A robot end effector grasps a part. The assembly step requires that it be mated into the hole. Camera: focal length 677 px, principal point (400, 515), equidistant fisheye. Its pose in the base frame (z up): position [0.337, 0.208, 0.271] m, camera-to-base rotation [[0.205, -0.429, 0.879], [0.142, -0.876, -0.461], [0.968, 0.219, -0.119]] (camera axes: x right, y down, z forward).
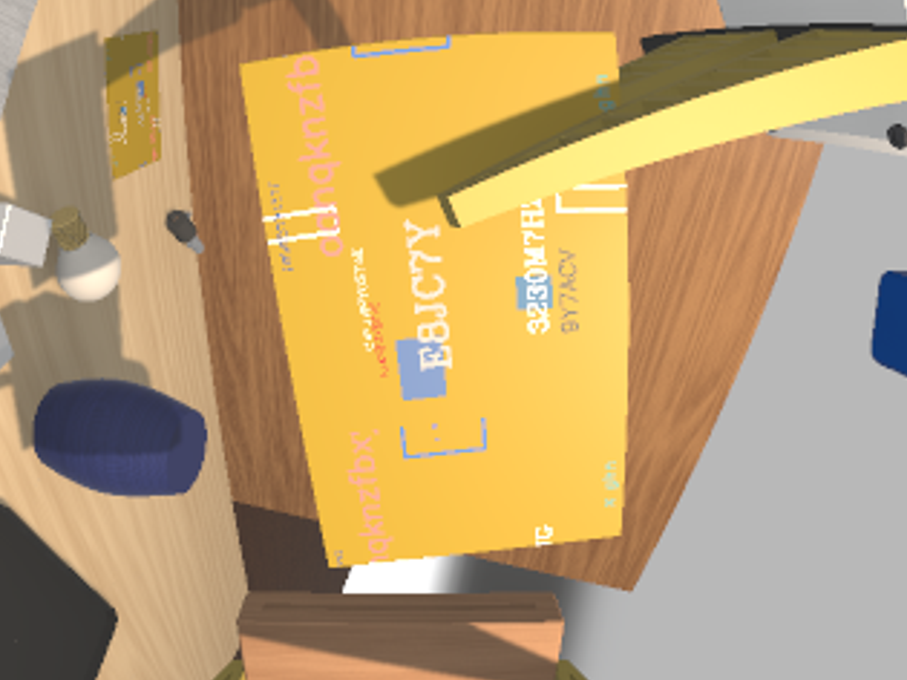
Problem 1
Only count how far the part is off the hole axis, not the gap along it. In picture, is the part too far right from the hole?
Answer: Yes
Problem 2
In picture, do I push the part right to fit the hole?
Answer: No
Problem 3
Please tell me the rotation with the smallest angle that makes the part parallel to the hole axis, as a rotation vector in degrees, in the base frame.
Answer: [5, -1, -6]
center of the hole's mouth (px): (400, 607)
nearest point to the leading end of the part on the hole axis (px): (400, 537)
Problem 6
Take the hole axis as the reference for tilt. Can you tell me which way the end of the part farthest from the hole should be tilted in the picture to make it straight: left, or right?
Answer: Right
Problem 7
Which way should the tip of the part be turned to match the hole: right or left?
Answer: Left
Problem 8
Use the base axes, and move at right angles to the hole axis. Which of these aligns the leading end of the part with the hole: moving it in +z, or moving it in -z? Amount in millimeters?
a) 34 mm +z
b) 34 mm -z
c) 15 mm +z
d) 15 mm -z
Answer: d
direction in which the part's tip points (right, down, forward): [0.11, 0.85, 0.51]
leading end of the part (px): (476, 551)
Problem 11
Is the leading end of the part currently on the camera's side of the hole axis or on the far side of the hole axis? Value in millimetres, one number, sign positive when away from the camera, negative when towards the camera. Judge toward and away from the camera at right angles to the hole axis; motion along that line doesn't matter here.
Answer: -5
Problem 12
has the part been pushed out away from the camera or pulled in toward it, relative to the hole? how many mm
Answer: pulled in toward the camera, 5 mm
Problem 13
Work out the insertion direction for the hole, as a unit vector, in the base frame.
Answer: [0.00, -0.99, 0.14]
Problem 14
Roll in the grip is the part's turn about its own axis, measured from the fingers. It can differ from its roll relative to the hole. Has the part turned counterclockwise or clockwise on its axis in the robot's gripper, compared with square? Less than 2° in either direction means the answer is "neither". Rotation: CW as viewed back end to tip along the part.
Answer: clockwise
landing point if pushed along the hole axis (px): (472, 623)
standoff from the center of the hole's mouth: 16 mm
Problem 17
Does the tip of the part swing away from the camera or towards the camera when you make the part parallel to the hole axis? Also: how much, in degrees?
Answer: towards, 5°
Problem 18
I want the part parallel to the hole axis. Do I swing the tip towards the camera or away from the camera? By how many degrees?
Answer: towards, 5°
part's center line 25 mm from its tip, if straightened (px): (483, 419)
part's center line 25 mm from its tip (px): (468, 424)
